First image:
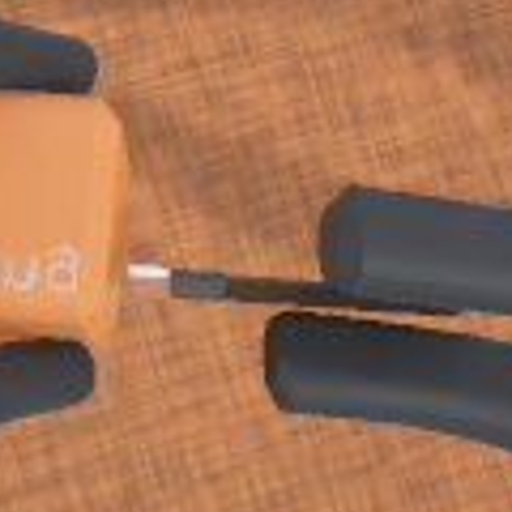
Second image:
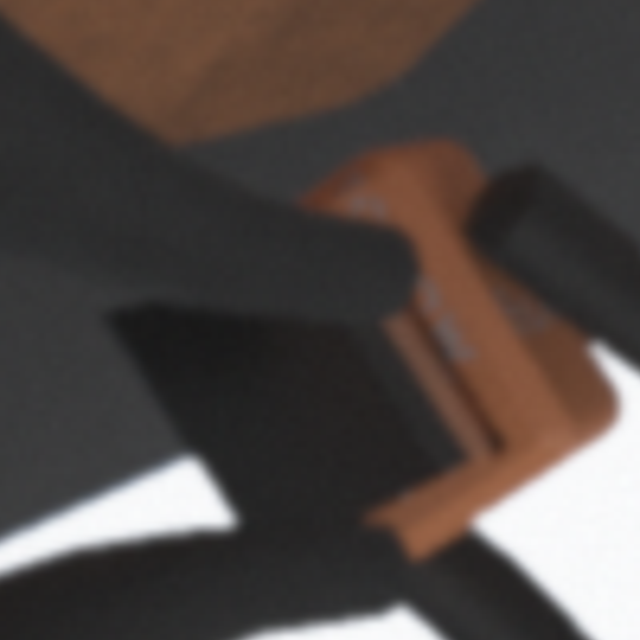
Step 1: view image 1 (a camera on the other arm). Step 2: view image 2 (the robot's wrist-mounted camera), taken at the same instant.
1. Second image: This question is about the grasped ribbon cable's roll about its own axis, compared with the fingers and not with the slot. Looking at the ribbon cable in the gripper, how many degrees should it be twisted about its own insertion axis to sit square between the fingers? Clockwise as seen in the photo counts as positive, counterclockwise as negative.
32°
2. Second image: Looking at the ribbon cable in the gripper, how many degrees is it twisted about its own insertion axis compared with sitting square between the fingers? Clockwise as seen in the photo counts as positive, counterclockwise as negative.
-32°
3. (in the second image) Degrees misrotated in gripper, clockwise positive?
-32°
